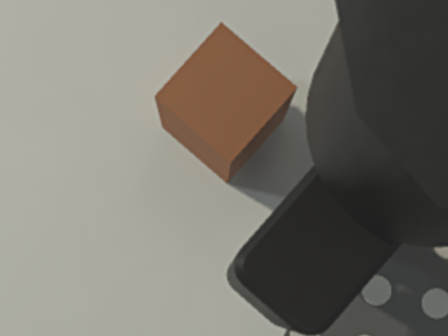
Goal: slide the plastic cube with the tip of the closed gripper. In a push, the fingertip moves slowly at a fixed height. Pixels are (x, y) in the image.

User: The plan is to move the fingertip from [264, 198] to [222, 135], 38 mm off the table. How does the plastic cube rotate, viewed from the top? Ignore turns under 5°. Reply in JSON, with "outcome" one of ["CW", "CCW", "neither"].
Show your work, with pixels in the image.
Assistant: In the image, it goes mostly up.
The center of mass is at [224, 109]. Projected to the push's height, it's at [225, 95].
The push's line passes left of the center of mass.
Pushing up, left of the center of mass, turns it clockwise.
Answer: {"outcome": "CW"}
